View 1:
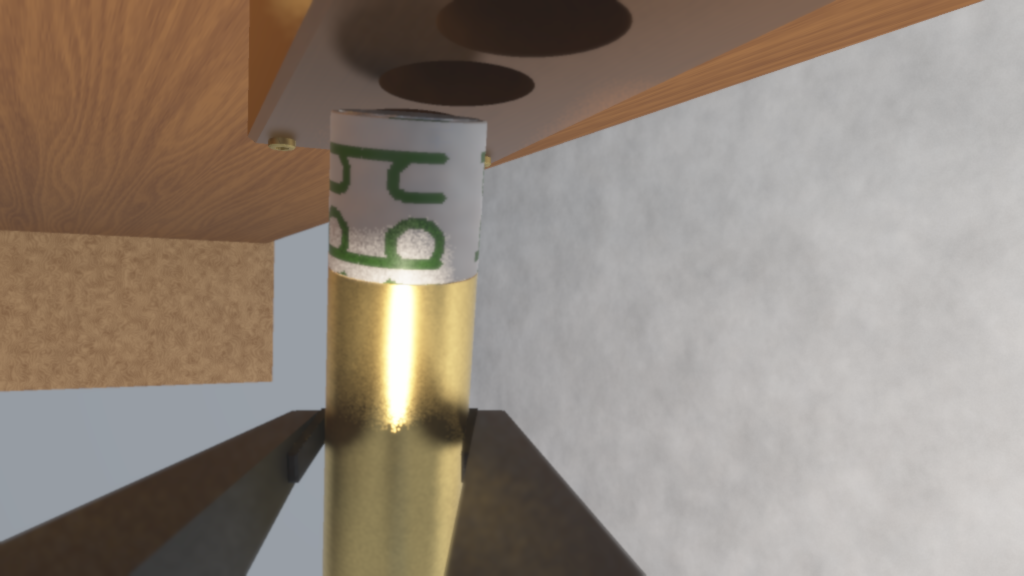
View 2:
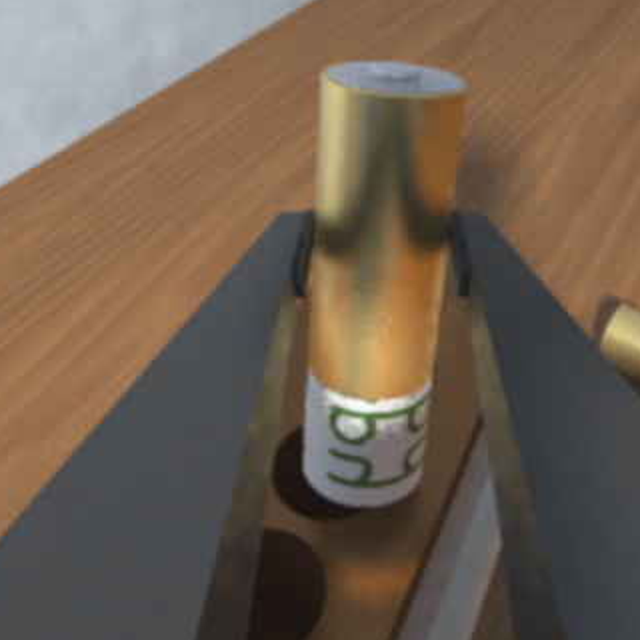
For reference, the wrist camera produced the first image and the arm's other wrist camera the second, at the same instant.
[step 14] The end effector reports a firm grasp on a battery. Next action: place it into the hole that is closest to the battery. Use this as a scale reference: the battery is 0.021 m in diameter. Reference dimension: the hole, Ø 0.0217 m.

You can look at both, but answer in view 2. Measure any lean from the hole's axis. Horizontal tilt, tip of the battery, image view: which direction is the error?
Left
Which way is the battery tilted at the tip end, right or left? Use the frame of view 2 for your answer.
Left
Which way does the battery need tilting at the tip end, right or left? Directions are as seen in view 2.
Right
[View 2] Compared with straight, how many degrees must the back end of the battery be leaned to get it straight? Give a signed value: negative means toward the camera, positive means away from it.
-16°
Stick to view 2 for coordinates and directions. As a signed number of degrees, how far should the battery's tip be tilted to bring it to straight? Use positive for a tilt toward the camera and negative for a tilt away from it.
-16°
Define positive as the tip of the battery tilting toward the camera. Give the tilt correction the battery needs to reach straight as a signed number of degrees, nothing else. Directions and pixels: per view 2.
-16
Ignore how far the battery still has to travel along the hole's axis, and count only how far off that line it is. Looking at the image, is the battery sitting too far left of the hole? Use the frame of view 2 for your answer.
No
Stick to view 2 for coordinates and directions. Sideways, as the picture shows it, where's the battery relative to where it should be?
Too far right
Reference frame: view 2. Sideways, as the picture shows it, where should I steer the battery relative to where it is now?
Further left
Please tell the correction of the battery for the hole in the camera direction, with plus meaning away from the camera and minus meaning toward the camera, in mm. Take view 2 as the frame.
+3.2 mm
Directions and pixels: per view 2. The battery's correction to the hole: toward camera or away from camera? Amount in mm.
Away from camera, 3.2 mm.
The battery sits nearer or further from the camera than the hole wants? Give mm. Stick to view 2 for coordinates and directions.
Nearer, 3.2 mm.
